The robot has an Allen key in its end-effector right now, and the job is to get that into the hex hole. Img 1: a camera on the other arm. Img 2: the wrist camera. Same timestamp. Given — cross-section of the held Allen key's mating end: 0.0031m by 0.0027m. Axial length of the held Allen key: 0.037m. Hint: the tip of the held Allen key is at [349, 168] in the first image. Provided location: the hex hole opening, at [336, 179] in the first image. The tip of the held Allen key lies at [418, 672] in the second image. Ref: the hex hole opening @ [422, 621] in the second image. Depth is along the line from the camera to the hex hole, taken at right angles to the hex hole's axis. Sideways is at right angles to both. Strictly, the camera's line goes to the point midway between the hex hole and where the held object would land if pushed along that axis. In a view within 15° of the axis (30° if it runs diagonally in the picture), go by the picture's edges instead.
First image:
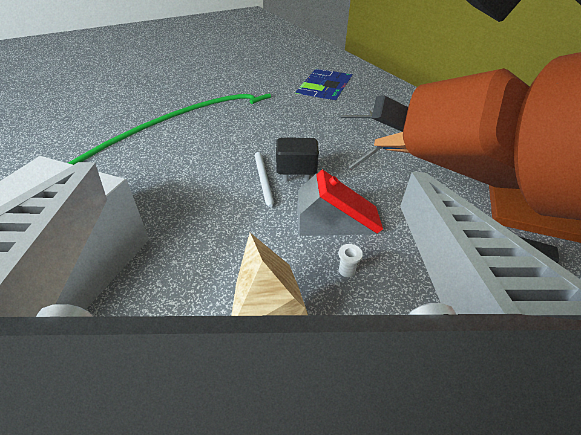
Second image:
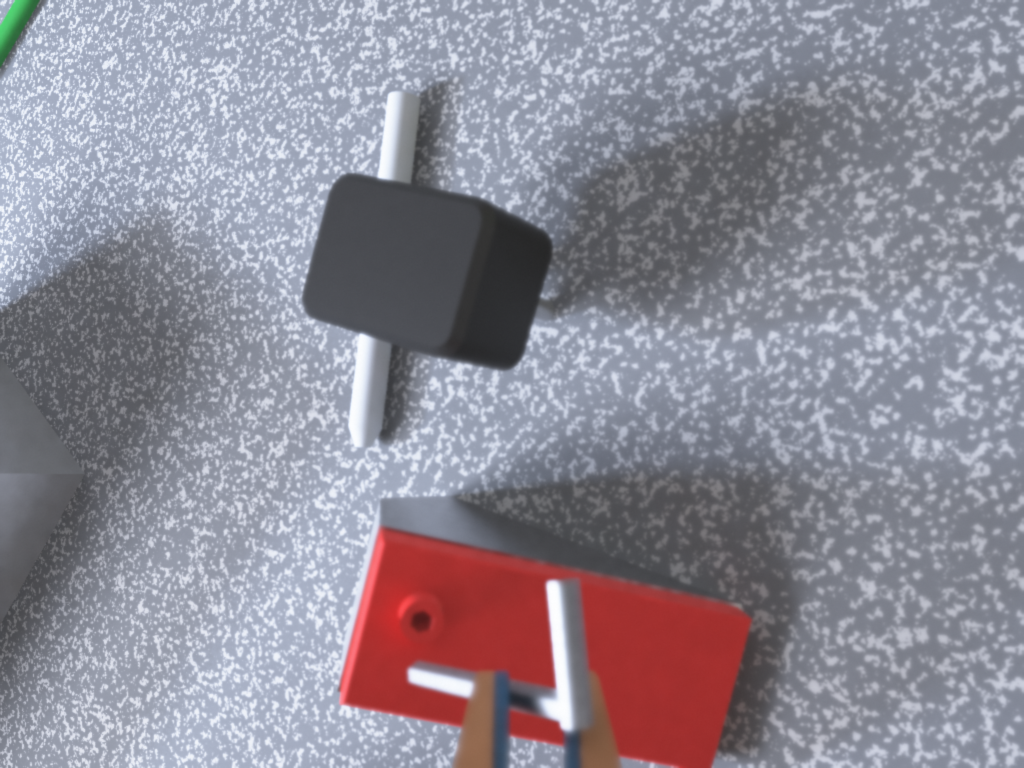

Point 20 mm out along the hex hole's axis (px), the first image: [356, 161]
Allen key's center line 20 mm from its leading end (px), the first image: [373, 151]
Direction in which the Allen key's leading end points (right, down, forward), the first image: [-0.81, 0.58, 0.05]
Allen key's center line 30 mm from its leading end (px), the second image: [546, 702]
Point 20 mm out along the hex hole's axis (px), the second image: [427, 677]
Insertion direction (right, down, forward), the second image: [-0.14, -0.08, 0.99]
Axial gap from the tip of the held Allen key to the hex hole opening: 0.014 m
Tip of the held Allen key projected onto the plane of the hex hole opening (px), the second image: [415, 635]
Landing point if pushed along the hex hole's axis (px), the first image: [335, 180]

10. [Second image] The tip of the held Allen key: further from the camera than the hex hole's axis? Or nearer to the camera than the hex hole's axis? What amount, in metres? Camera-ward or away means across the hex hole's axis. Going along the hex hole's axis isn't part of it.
Further, 0.002 m

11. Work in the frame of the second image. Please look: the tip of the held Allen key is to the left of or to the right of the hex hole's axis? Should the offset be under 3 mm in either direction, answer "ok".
ok

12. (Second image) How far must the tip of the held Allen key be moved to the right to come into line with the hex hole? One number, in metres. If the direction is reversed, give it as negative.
+0.001

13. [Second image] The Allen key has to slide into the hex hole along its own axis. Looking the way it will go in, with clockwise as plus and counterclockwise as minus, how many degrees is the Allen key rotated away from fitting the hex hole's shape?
-15°

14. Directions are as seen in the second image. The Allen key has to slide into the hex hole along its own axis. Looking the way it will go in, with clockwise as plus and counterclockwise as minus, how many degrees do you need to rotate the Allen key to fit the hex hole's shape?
+15°

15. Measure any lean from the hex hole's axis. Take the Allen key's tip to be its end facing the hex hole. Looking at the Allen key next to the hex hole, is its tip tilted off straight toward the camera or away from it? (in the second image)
Its tip is tilted off away from the camera.

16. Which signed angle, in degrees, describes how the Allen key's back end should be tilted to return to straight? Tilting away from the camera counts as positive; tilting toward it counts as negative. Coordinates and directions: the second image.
+13°

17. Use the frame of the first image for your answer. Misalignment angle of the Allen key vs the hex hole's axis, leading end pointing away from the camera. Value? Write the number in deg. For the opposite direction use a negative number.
-28

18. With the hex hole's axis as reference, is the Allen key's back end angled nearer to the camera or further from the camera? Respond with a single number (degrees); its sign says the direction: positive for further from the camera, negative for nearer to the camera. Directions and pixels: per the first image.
+28
